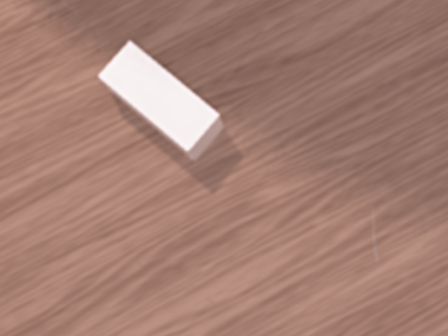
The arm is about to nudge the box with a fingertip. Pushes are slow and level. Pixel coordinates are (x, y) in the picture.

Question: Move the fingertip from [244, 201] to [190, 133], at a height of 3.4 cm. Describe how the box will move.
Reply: It slides along with almost no turn.
